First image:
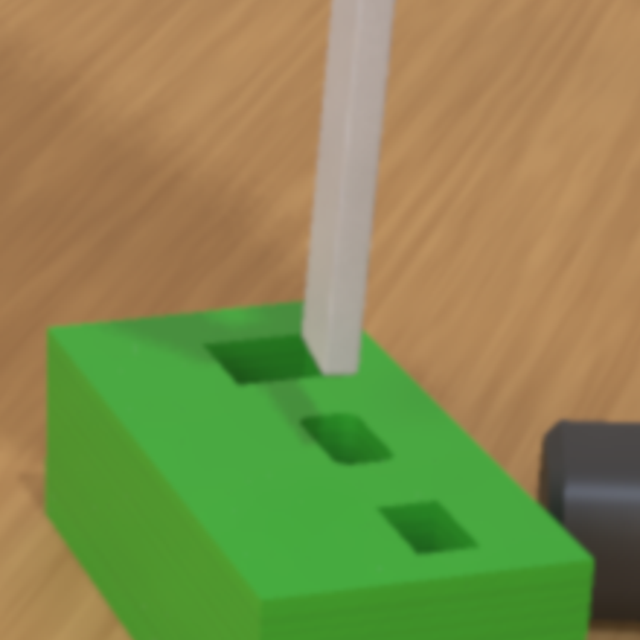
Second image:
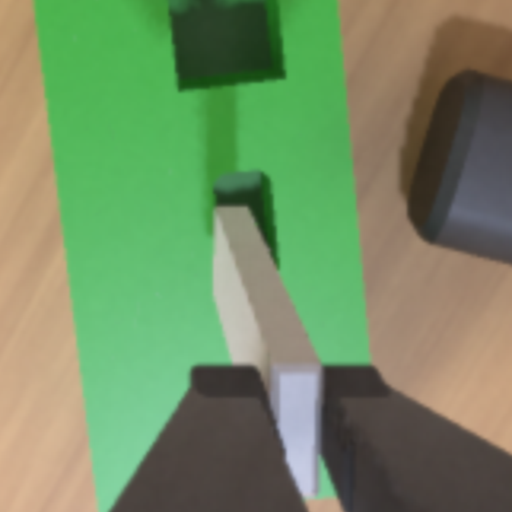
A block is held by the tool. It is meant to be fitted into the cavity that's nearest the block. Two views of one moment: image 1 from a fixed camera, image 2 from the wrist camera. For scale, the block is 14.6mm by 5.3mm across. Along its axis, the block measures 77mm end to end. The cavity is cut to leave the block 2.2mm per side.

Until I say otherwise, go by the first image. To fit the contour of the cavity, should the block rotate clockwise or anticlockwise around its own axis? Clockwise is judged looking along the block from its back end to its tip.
anticlockwise
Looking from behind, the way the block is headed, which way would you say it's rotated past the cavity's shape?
Clockwise.
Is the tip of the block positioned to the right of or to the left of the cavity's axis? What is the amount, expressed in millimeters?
3.2 mm left
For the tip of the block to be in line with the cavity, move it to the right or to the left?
right
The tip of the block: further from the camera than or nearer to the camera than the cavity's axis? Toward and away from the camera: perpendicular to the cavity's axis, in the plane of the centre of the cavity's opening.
nearer
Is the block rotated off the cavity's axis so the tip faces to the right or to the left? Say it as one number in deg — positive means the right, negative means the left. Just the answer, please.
-2
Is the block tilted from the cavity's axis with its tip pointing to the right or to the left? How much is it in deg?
2 deg left
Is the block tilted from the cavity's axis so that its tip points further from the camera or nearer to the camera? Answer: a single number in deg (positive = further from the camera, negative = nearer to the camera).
2
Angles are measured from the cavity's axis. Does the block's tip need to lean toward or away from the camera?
It needs to lean toward the camera.
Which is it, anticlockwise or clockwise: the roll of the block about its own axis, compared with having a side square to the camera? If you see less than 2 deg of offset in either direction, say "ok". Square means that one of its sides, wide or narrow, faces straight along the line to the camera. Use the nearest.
anticlockwise
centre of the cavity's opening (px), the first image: (346, 438)
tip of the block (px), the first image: (329, 357)
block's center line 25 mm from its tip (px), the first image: (344, 201)
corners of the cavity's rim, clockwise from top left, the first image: (294, 418), (353, 411), (399, 459), (337, 466)
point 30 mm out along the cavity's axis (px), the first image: (356, 252)
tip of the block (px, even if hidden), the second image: (230, 250)
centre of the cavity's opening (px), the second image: (246, 227)
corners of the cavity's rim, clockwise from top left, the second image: (211, 175), (270, 168), (281, 279), (223, 286)
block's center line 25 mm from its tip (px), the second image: (245, 293)
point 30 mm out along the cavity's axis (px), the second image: (261, 265)
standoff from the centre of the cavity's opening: 13.9 mm
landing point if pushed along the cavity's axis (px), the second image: (225, 234)
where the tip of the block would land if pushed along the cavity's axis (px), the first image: (324, 442)
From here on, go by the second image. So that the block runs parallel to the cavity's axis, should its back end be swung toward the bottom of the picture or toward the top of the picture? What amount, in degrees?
3 deg up
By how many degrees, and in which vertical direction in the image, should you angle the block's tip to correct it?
3° down
